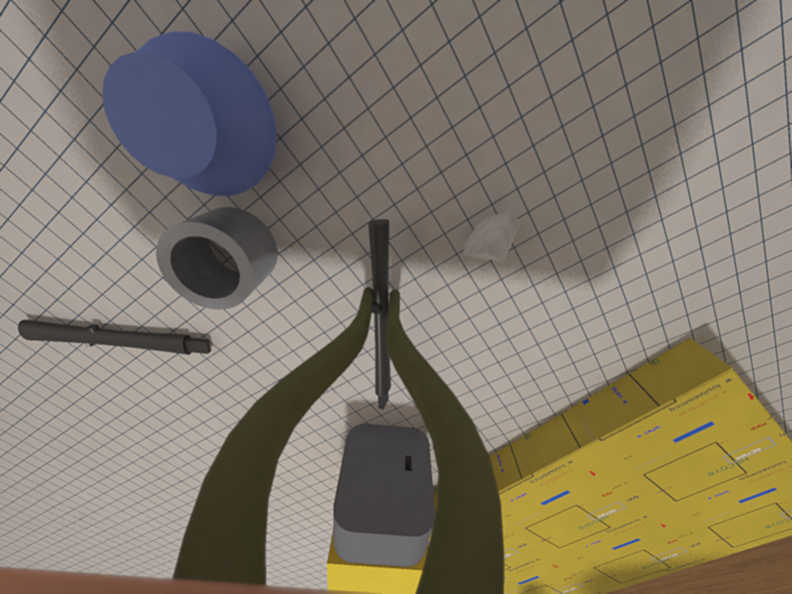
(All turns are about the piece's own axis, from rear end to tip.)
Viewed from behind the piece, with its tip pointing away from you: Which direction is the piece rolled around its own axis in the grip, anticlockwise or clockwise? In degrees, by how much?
clockwise, 18°

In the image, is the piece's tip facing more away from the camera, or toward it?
away

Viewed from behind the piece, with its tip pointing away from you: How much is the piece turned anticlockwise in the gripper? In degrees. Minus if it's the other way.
-18

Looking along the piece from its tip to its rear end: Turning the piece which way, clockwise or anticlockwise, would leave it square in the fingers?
clockwise
